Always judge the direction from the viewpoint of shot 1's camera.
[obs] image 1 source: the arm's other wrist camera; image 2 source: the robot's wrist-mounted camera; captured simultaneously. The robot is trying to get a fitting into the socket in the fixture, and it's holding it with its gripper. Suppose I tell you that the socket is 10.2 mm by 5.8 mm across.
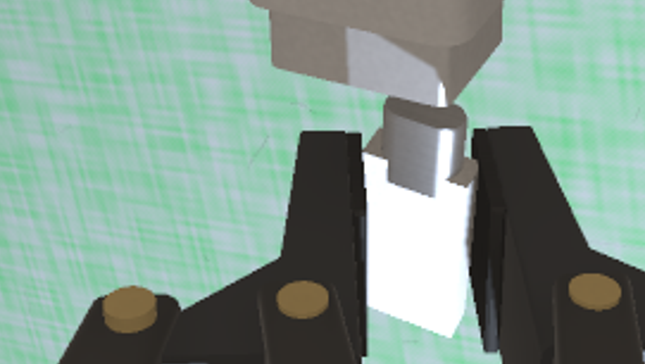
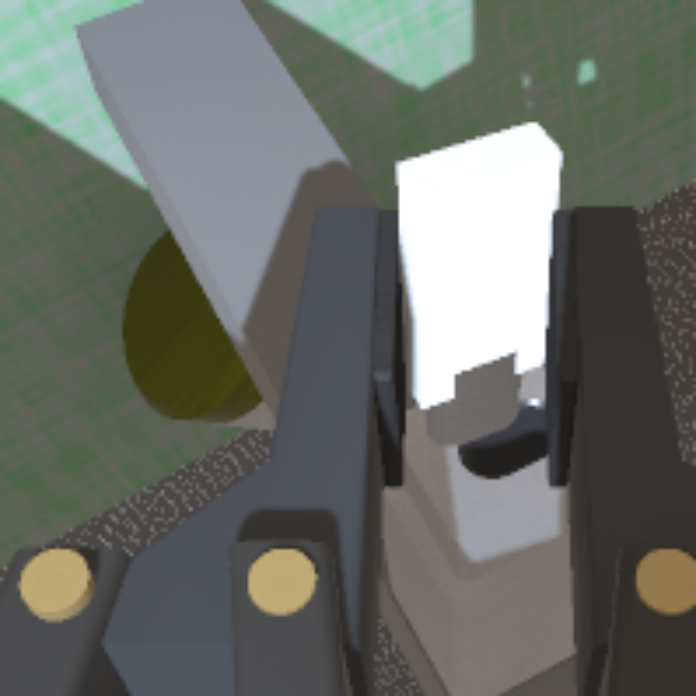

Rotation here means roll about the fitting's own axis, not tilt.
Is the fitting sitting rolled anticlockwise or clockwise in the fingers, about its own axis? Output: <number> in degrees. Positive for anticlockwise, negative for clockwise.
-28
